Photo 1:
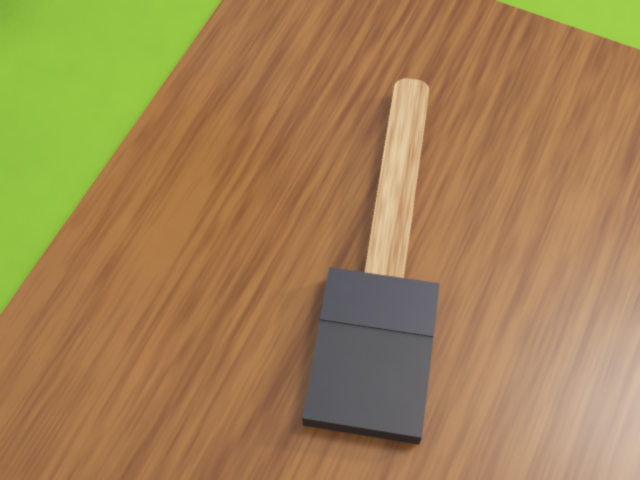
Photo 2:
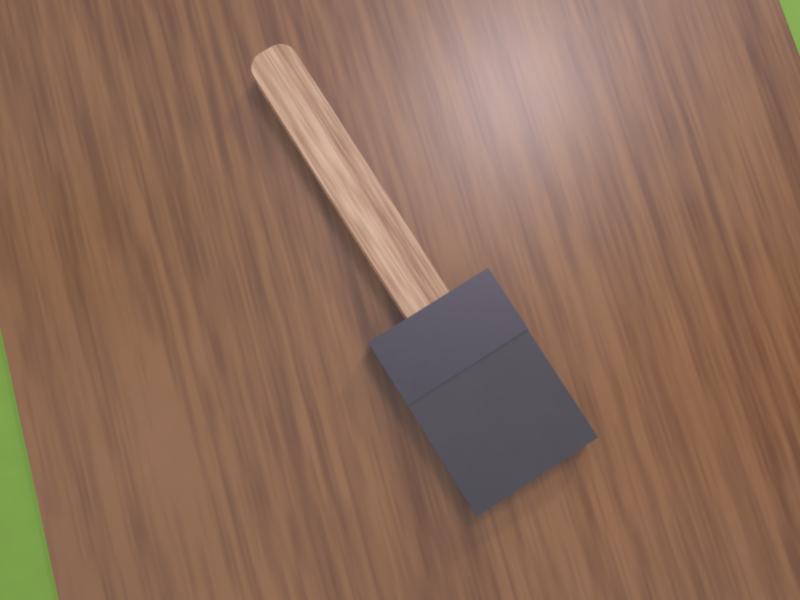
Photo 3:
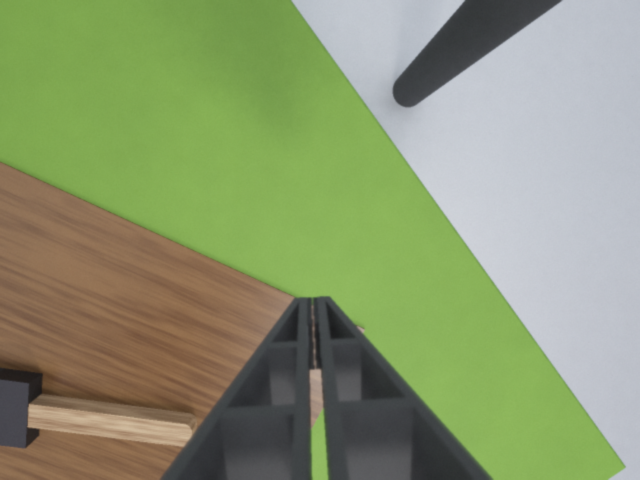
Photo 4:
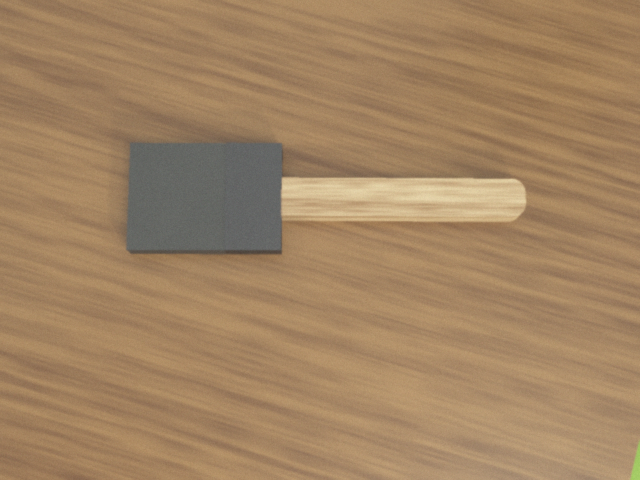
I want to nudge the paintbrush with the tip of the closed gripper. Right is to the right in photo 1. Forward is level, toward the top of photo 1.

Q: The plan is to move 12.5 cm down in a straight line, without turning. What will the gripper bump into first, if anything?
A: Nothing
